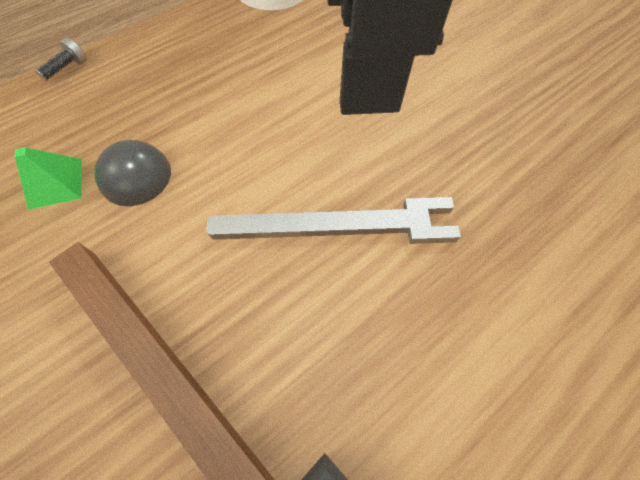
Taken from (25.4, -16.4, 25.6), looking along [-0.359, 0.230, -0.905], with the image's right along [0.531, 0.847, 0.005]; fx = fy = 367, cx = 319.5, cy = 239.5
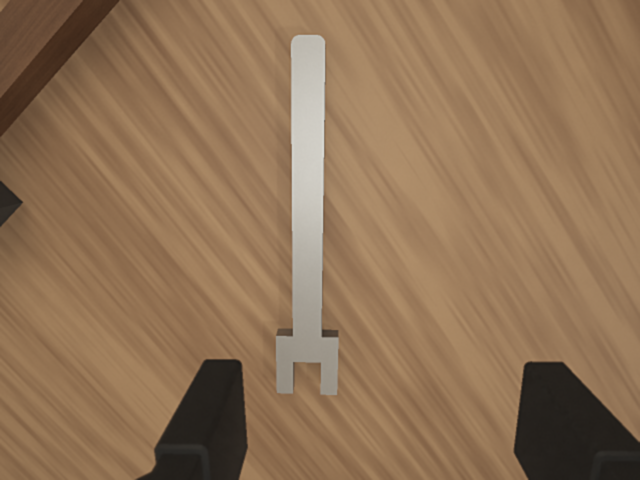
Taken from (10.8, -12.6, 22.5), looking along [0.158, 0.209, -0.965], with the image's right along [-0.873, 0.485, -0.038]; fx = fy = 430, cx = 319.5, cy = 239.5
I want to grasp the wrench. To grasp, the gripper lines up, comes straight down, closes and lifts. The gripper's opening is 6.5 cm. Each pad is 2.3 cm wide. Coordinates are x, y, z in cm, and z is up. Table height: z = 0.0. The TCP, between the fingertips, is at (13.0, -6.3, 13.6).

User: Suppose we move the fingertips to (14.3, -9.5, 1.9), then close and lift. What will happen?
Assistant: The fingers miss it, and close on air.
